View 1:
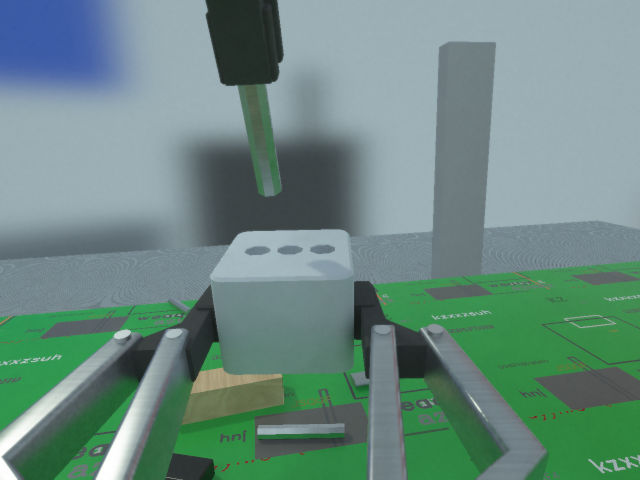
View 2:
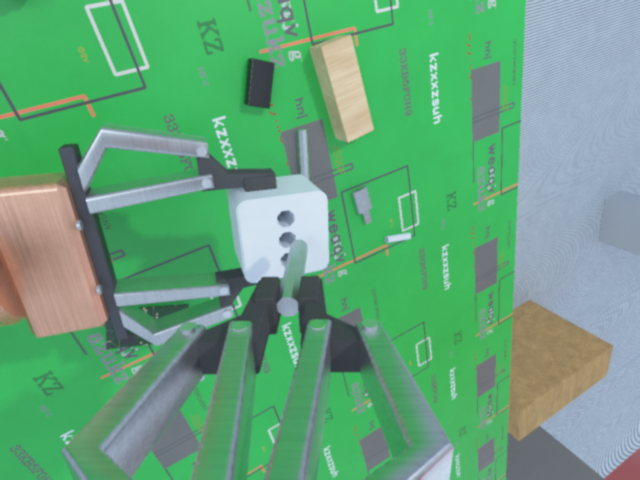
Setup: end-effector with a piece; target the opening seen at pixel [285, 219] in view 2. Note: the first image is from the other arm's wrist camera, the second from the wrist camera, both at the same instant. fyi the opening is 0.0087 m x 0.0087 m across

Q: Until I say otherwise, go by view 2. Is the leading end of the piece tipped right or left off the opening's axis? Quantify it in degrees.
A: Right, 21°

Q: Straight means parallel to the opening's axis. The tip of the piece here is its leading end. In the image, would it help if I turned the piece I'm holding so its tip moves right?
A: No

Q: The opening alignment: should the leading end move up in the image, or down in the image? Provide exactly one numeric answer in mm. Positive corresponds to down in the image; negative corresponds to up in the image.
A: -6.1

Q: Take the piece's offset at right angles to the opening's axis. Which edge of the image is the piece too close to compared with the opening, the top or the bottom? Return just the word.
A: bottom

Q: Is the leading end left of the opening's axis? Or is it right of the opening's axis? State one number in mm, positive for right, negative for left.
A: 0.3

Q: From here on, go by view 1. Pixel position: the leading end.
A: [270, 189]

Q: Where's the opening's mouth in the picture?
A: [257, 250]

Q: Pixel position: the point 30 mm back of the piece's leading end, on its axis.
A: [255, 102]

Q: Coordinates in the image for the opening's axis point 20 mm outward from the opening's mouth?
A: [252, 195]

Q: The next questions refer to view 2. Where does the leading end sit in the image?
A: [299, 247]

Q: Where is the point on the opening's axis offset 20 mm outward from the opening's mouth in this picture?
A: [297, 233]

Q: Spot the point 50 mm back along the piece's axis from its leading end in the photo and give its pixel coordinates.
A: [288, 305]

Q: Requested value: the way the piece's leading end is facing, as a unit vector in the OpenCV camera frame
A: [0.01, -0.41, 0.91]

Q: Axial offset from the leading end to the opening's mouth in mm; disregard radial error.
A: 21.7 mm

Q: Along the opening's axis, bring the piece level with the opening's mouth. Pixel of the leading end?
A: [287, 230]

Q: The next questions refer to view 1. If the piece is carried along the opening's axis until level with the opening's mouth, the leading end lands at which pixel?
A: [275, 249]

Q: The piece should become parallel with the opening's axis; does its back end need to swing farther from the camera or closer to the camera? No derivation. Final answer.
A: Farther

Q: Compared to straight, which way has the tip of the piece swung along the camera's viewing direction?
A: Away from the camera
